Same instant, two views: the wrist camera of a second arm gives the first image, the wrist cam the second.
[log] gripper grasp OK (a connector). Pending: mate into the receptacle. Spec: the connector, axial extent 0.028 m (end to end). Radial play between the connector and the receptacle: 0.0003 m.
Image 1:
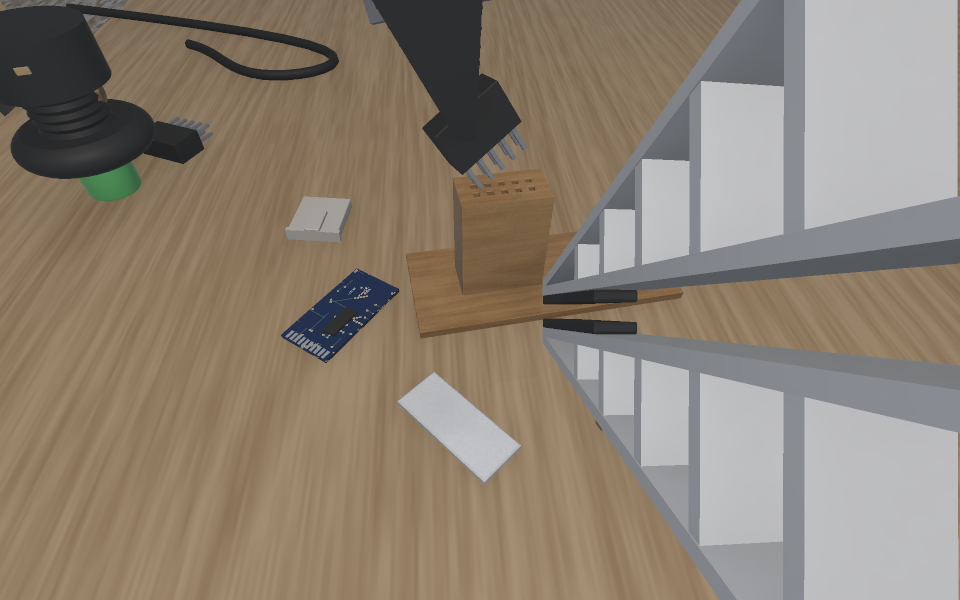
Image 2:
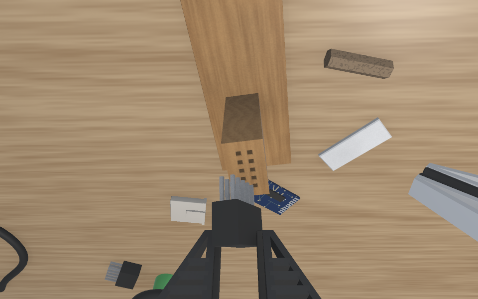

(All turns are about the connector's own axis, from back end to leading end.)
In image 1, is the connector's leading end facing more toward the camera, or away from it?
Away

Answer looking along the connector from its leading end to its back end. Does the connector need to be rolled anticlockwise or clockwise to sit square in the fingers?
Anticlockwise

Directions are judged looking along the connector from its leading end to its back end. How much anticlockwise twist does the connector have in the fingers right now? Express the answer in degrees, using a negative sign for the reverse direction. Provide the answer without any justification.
-25
